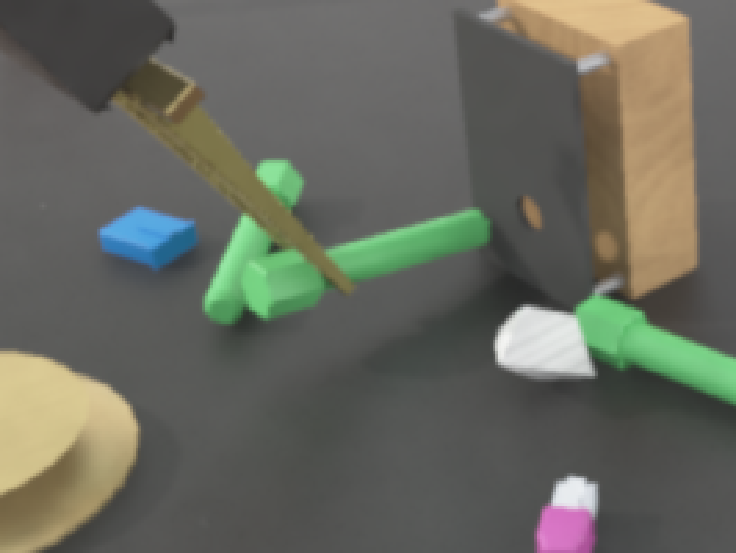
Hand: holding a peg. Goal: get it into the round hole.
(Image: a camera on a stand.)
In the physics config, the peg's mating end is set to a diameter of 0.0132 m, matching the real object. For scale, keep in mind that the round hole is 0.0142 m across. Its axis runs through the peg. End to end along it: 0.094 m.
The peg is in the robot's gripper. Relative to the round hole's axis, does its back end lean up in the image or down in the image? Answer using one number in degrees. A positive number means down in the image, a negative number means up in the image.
-7
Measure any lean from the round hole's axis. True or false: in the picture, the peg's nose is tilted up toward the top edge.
False
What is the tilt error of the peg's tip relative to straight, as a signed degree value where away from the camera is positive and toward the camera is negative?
+5°
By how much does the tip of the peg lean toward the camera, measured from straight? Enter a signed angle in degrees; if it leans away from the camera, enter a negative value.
-5°
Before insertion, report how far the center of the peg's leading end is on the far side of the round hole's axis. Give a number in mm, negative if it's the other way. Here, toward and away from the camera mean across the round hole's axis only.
31.0
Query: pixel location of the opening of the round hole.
(528, 214)
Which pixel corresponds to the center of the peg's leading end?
(482, 226)
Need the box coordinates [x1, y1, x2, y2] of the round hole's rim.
[516, 196, 541, 233]
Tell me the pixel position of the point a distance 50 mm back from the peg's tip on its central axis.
(367, 259)
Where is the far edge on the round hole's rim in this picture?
(519, 218)
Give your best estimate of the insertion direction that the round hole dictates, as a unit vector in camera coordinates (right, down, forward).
[0.74, -0.36, 0.57]
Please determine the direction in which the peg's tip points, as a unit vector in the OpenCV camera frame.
[0.73, -0.23, 0.65]
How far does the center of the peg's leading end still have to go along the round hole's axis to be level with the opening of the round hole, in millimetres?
1.7 mm
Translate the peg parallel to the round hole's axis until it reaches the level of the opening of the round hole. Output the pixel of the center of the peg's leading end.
(486, 224)
